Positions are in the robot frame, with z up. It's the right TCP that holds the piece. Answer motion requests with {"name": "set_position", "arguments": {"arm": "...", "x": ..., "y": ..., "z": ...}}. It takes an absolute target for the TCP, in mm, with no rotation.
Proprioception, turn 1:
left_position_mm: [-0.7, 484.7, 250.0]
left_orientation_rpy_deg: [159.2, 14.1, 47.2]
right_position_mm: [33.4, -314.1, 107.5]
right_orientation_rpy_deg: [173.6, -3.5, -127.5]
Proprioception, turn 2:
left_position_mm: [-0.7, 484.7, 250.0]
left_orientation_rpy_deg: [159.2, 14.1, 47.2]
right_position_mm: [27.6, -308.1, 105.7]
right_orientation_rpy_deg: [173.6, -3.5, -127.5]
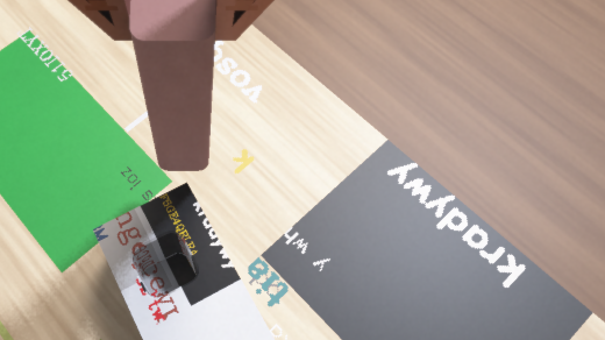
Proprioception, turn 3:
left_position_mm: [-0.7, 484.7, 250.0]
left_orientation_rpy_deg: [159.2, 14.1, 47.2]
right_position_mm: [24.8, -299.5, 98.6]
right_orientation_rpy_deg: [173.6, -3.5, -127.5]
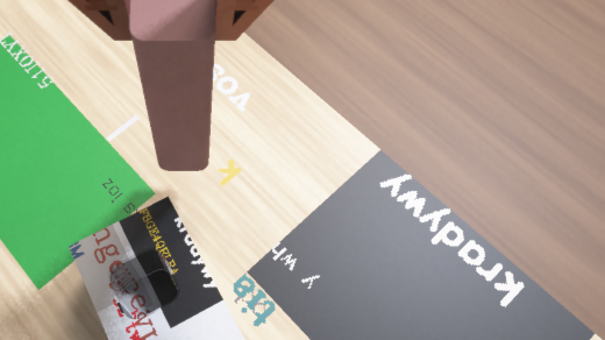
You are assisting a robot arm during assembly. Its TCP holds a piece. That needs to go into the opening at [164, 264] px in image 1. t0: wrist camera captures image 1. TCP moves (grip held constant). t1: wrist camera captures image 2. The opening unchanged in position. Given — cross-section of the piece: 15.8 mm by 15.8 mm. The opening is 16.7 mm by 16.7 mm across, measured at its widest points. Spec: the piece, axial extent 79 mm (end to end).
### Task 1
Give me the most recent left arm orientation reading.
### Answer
[159.2, 14.1, 47.2]

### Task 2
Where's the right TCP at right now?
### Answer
[24.8, -299.5, 98.6]

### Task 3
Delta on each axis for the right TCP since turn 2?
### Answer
[-2.8, 8.6, -7.1]

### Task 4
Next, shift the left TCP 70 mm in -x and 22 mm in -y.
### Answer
{"name": "set_position", "arguments": {"arm": "left", "x": -70.7, "y": 462.7, "z": 250.0}}
